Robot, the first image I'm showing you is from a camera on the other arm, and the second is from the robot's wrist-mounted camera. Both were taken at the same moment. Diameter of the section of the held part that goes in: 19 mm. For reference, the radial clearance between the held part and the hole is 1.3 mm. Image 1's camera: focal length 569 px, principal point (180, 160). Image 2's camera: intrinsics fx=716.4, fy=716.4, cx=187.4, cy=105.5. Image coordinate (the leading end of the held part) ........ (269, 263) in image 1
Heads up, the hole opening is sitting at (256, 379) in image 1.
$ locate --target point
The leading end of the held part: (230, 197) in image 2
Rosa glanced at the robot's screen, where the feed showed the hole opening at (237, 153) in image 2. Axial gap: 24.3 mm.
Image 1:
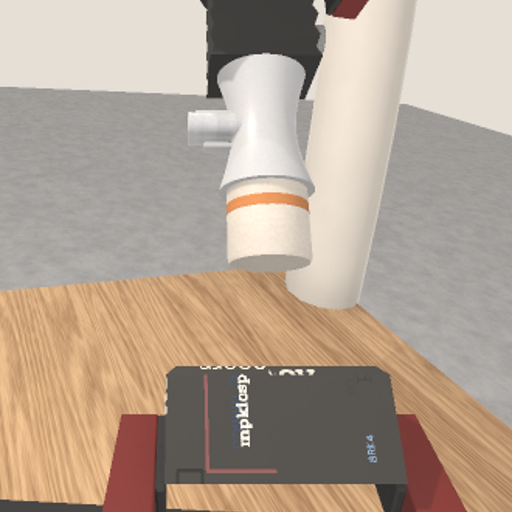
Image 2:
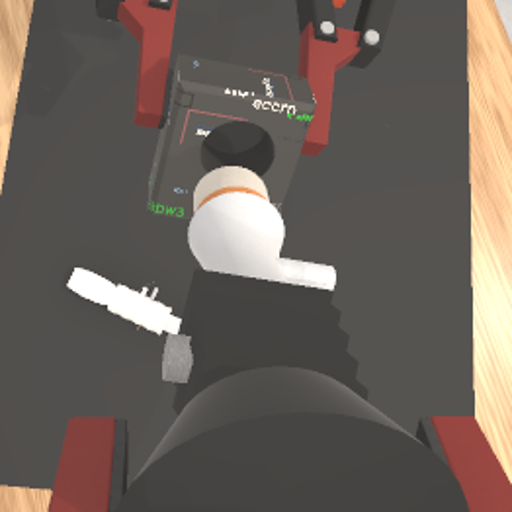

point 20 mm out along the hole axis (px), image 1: (250, 284)
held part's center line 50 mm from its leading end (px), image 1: (260, 72)
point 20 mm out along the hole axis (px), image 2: (243, 194)
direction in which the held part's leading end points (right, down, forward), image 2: [-0.03, -0.39, 0.92]
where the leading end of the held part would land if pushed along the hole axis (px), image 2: (223, 146)
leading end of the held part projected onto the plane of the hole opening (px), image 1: (278, 378)

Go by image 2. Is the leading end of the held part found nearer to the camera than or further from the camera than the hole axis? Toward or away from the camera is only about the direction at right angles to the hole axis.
nearer

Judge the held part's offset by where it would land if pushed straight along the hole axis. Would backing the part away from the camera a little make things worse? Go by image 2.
No

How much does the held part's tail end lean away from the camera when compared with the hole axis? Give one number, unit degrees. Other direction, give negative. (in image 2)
-6

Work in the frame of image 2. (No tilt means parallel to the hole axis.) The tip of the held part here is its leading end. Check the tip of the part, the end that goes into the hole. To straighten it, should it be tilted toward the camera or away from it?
Toward the camera

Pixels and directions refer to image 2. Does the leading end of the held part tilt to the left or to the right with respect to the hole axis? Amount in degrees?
left, 1 degree
